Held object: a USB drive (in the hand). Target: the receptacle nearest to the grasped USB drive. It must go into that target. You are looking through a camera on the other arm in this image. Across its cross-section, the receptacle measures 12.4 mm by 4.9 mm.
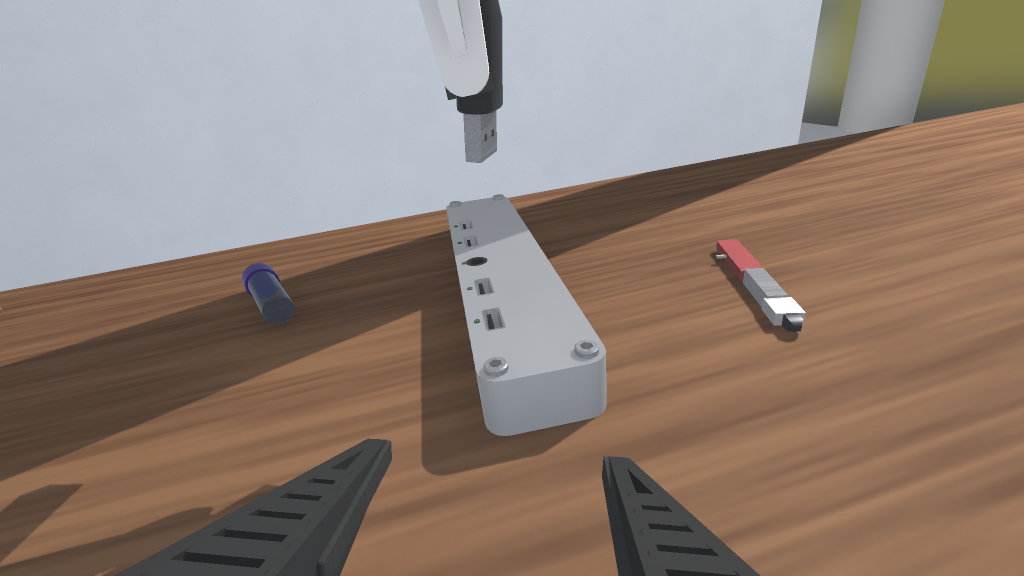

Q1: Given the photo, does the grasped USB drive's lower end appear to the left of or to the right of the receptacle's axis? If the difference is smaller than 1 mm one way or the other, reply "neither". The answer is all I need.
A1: Right

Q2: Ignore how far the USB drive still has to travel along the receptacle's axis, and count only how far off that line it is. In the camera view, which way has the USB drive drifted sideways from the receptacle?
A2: To the right

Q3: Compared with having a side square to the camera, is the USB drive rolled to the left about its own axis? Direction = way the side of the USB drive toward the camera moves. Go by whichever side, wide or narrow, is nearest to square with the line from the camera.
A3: Yes

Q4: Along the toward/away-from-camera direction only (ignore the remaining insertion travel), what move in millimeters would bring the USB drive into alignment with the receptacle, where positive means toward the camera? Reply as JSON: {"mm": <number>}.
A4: {"mm": -4.4}

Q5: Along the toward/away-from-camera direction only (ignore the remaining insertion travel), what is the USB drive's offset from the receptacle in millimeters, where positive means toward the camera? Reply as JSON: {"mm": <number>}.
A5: {"mm": 4.4}

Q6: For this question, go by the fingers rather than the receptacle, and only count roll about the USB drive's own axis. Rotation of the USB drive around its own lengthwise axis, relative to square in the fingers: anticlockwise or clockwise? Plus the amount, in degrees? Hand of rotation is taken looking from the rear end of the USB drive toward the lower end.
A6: 17° clockwise

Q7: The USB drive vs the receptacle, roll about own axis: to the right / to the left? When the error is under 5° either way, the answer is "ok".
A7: Left

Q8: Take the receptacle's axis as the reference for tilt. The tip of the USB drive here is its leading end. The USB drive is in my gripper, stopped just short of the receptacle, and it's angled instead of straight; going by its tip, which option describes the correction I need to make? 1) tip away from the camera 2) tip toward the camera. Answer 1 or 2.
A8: 2

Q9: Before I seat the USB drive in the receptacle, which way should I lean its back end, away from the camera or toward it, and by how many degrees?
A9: Away from the camera, by 5 degrees.

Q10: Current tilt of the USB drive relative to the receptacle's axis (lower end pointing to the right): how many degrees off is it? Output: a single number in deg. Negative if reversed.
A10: -6
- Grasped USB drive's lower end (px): (481, 156)
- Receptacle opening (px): (493, 318)
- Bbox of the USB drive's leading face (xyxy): [465, 149, 497, 163]
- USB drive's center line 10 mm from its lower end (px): (480, 117)
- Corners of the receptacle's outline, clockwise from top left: (483, 311), (497, 308), (503, 327), (488, 329)
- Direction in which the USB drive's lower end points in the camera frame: [0.00, 0.85, 0.52]

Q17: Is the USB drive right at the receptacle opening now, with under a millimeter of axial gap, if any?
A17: No
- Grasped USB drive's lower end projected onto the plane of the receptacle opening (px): (503, 324)
